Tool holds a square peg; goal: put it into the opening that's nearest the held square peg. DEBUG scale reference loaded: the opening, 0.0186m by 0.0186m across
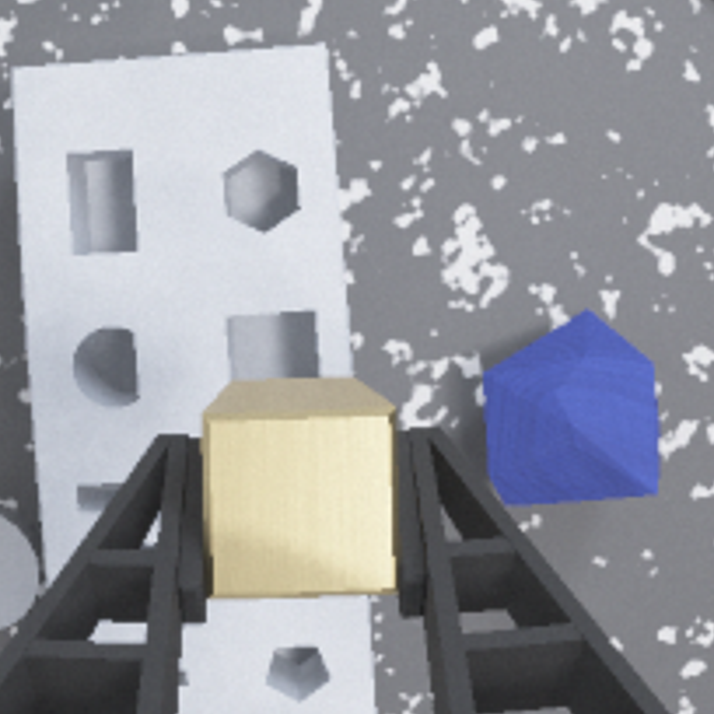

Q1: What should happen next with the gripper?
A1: Tilt the square peg's rear end 4 degrees down in the image, pivoting on its tip. Roll it 3 degrees counterclockwise, as seen from its rear end. Move the square peg 4 mm left and 3 mm up in the image. Then push it straight in.

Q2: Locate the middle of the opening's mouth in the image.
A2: (273, 357)

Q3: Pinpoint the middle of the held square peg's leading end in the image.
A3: (293, 436)

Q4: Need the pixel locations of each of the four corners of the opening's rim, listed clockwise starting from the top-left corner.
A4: (225, 316), (315, 309), (322, 398), (231, 405)

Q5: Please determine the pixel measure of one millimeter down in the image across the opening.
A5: 4.8

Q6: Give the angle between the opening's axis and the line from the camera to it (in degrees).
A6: 6 degrees

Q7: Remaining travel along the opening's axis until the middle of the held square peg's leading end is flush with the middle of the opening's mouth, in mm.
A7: Hard to tell when looking along the axis: roughly 68 to 93 mm. A side view would settle it.

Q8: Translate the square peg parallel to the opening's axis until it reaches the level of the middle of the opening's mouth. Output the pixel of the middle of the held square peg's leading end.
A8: (293, 373)

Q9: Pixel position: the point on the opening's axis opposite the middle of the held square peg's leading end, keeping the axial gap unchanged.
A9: (264, 414)

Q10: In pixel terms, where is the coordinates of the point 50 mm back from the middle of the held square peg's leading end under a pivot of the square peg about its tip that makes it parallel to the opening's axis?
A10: (293, 520)
